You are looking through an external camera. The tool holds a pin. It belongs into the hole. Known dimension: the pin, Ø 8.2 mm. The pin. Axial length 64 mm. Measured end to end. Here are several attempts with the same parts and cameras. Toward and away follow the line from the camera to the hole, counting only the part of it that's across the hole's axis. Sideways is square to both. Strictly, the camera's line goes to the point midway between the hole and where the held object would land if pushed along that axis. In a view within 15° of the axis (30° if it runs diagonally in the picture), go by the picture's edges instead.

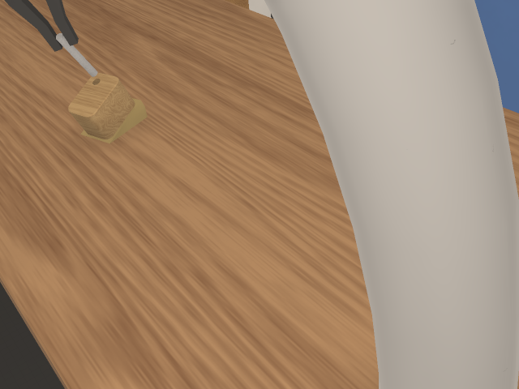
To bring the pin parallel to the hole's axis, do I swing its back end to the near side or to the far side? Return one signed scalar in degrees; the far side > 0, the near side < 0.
4
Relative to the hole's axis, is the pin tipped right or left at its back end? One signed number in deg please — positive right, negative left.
-6
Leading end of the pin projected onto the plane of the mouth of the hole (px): (99, 80)
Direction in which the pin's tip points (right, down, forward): [0.33, 0.42, 0.85]

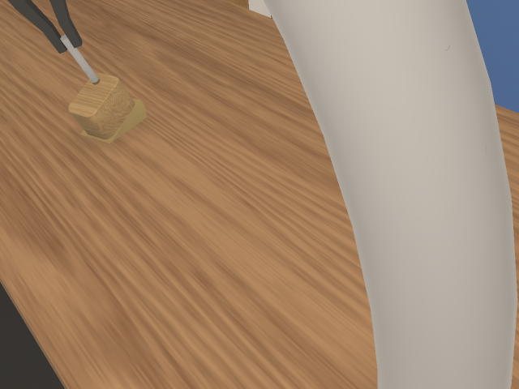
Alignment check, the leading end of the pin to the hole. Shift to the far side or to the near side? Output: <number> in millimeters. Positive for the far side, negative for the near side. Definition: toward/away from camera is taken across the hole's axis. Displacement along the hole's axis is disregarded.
0.0
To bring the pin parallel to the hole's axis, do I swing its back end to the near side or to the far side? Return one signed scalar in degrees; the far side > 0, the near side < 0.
0
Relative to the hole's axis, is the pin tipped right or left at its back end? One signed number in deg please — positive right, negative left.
0
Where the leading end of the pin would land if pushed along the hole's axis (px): (96, 81)
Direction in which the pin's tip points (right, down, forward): [0.28, 0.53, 0.80]
